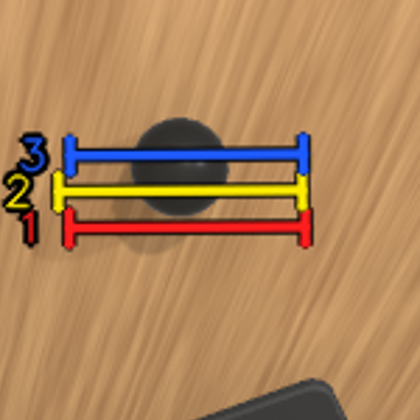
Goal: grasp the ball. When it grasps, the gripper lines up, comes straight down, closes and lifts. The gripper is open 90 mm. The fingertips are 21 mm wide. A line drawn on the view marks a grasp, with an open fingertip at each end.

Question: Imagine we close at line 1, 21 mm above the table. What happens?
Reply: A finger catches its edge, and pushes it aside.
